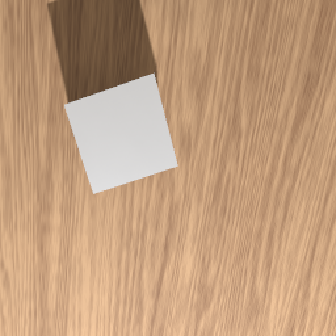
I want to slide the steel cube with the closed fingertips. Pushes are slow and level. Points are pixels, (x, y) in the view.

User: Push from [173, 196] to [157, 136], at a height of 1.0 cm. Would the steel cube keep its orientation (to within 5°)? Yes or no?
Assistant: No
